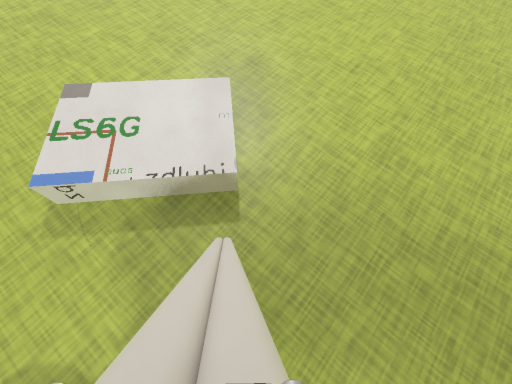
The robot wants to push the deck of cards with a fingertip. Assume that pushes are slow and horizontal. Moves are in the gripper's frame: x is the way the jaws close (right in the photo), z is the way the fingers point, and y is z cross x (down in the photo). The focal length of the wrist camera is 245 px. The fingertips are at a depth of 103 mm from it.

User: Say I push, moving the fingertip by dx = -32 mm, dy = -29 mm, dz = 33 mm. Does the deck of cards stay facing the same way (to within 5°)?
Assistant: Yes.

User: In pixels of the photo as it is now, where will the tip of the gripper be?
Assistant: (165, 163)

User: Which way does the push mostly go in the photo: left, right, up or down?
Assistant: up
